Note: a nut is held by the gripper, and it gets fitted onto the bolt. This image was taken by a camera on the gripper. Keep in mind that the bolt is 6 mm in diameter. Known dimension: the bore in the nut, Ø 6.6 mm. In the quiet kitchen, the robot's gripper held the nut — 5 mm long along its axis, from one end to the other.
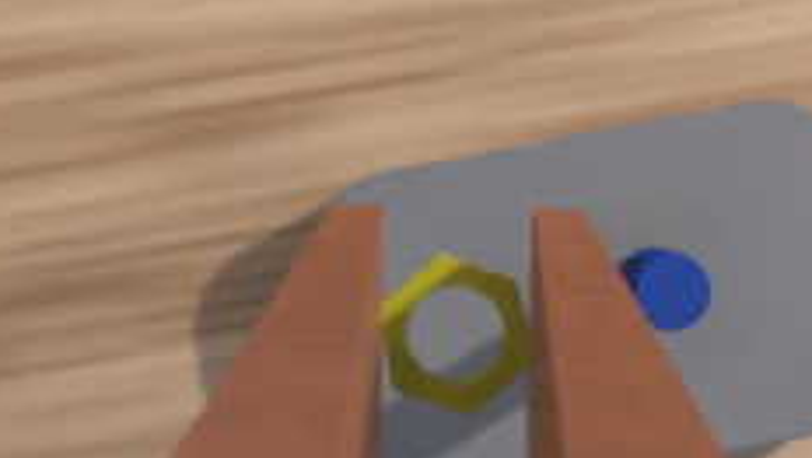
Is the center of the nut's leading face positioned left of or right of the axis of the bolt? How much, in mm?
Left, 16 mm

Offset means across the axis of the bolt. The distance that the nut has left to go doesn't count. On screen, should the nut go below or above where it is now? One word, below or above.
above

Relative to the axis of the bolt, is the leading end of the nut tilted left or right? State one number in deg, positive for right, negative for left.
0

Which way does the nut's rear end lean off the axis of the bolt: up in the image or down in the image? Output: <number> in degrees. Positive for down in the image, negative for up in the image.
0

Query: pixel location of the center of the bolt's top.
[672, 292]

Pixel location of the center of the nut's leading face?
[455, 331]

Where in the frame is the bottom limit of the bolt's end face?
[672, 331]

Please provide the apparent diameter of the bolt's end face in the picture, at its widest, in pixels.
78 px

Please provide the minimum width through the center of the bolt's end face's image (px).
77 px

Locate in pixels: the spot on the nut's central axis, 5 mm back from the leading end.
[455, 335]

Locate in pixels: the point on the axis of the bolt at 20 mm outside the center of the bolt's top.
[697, 304]

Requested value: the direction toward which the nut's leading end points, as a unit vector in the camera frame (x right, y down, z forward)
[-0.02, -0.02, 1.00]

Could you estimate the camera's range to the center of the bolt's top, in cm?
18.9 cm

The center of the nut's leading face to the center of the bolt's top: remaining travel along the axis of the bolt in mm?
Unclear from nearly end-on: roughly 6 to 26 mm. A side view would help.

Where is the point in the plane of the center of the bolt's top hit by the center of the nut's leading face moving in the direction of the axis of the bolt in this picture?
[456, 321]

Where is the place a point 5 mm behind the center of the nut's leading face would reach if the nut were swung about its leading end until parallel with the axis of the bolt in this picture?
[455, 335]

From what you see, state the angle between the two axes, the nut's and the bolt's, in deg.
0°
